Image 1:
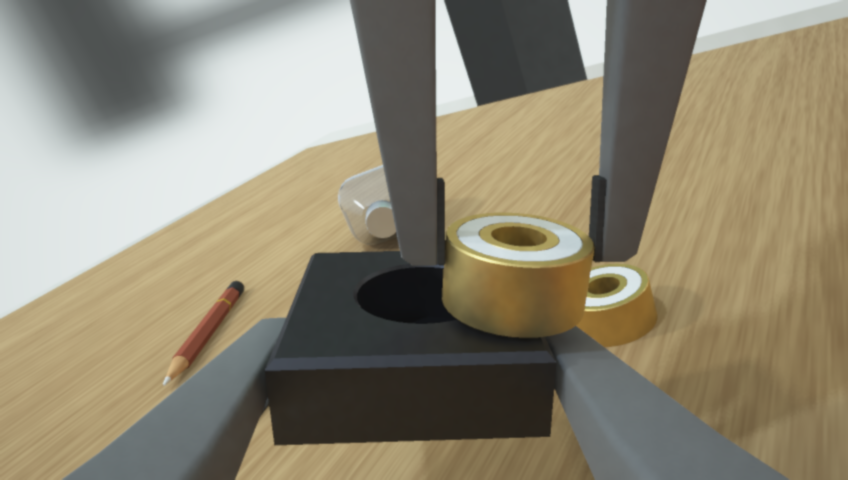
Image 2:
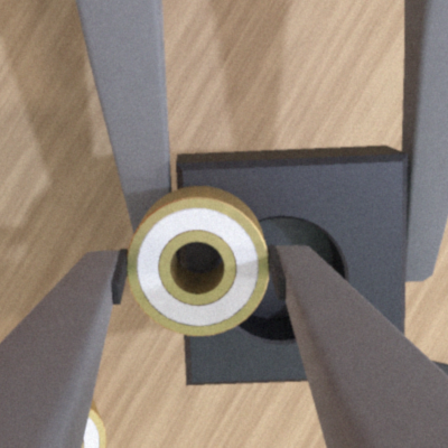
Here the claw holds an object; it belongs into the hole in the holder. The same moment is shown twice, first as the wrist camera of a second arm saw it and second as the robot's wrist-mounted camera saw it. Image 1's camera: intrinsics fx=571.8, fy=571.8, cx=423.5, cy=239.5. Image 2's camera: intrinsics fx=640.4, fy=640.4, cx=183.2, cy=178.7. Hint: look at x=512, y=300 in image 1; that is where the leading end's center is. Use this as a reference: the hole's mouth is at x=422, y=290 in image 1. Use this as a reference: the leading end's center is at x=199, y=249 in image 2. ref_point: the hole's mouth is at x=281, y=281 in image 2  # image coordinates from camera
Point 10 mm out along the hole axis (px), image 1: x=422, y=248
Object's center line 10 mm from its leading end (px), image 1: x=516, y=256
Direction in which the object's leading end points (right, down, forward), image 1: [-0.03, 0.93, 0.37]
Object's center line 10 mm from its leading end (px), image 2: x=198, y=262
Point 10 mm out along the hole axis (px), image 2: x=287, y=296
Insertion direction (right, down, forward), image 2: [0.01, -0.17, 0.99]
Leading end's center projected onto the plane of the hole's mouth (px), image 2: x=199, y=248
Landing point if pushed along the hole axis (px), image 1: x=511, y=305
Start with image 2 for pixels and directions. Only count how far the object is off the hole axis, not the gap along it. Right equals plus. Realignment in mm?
16.3 mm
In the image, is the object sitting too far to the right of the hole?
No
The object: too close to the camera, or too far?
Too close
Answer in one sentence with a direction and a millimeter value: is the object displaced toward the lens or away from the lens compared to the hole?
It is displaced 12.2 mm toward the lens.
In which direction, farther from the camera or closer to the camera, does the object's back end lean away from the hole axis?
Closer
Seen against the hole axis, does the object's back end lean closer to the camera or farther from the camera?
Closer
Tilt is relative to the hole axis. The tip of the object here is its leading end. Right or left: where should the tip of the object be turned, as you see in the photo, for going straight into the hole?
left
